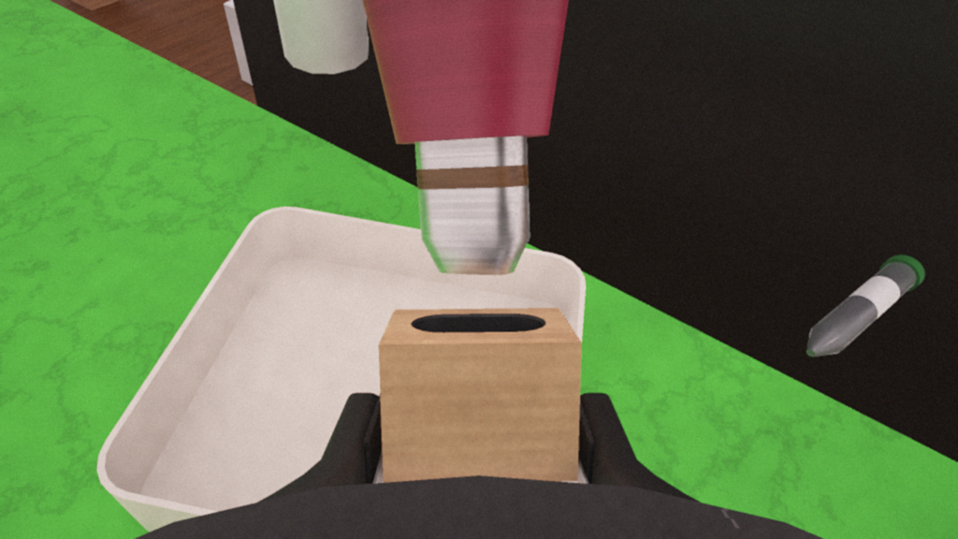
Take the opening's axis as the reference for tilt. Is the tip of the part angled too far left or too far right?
Too far right
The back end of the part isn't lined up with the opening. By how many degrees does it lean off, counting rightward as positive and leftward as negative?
-3°
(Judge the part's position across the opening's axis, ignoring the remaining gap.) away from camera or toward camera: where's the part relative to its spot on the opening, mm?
away from camera, 3.9 mm
